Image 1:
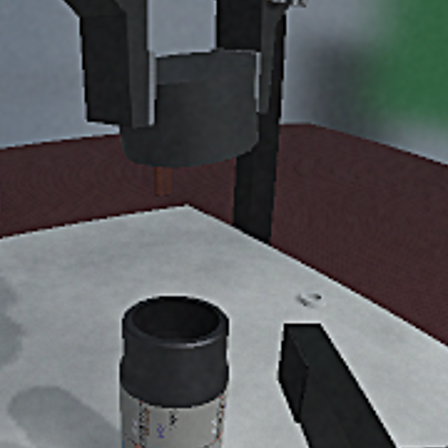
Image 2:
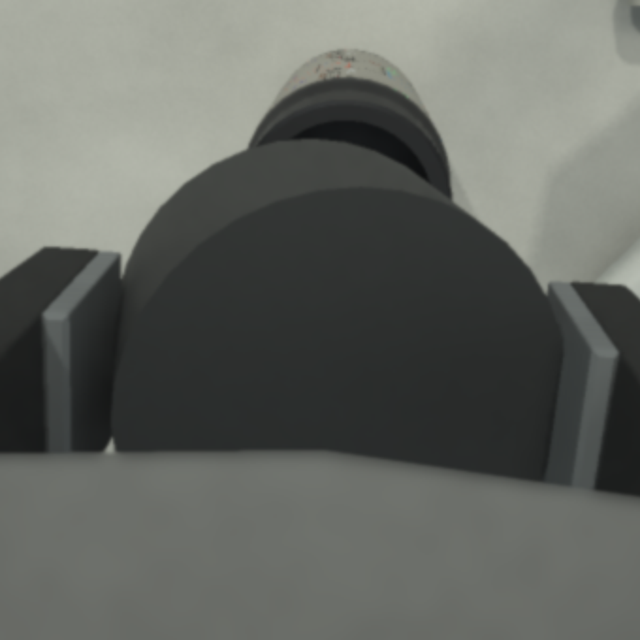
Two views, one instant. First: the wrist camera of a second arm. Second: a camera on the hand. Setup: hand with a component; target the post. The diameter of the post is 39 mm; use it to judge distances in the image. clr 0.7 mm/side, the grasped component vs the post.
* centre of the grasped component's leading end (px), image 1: (190, 142)
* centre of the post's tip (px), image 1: (175, 318)
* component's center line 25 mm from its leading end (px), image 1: (181, 68)
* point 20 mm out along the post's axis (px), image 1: (177, 267)
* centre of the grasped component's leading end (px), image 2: (303, 322)
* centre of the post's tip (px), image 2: (344, 209)
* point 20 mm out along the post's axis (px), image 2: (343, 236)
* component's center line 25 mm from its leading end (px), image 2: (346, 411)
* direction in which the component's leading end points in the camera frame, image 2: [-0.19, -0.30, 0.94]
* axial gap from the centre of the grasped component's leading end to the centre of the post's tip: 63.5 mm
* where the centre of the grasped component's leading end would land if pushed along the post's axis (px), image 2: (320, 205)
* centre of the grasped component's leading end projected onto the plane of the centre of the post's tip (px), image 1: (184, 314)
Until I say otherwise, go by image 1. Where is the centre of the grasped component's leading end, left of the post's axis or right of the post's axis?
right
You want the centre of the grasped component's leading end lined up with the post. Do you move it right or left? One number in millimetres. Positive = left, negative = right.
3.2
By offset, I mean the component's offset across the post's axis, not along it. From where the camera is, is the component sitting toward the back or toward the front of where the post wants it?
back
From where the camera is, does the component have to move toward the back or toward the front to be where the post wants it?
front
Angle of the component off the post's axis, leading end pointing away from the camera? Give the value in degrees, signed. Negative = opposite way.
9.0
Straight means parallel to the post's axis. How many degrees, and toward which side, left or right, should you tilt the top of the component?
8.2 degrees, right
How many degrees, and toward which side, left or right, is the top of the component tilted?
8.2 degrees, left
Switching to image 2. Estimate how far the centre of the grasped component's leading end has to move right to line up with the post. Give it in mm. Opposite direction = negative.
4.3
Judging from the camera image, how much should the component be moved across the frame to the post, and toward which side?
4.3 mm toward the right
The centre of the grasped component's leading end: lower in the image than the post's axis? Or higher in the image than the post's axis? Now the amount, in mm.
higher, 0.6 mm
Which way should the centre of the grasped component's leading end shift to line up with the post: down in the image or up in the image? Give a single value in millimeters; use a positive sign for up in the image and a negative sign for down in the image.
-0.6
